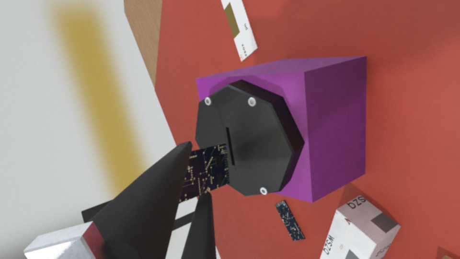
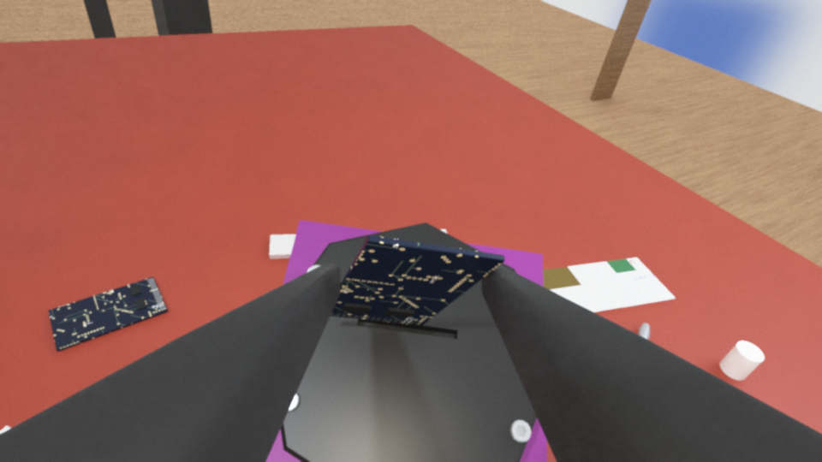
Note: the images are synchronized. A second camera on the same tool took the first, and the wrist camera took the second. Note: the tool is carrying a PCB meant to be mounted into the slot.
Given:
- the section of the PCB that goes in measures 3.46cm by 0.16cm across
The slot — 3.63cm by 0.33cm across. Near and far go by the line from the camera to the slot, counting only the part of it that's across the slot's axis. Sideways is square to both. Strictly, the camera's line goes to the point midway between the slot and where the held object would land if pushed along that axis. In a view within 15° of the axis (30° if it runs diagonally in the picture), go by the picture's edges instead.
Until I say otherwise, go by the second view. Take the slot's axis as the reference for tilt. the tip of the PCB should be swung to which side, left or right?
right
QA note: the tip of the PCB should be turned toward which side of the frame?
Right
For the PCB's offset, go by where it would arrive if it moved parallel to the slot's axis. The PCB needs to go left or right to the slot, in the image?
Right
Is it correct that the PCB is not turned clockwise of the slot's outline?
Yes
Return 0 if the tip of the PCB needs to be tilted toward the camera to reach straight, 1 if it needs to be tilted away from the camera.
1
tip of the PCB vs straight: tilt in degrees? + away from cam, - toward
-2°
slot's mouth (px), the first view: (230,146)
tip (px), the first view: (227,163)
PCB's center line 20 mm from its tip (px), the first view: (211,168)
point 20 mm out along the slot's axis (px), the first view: (215,156)
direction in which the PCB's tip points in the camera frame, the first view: [0.64, -0.10, 0.76]
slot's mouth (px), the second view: (407,327)
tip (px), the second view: (375,318)
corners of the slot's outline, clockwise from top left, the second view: (358,316), (457,330), (457,339), (357,325)
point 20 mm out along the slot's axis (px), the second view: (412,311)
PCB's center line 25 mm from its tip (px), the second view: (396,295)
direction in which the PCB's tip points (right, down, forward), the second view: [-0.32, 0.44, 0.84]
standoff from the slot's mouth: 9 mm
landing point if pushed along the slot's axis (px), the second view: (374,325)
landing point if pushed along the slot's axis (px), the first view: (233,159)
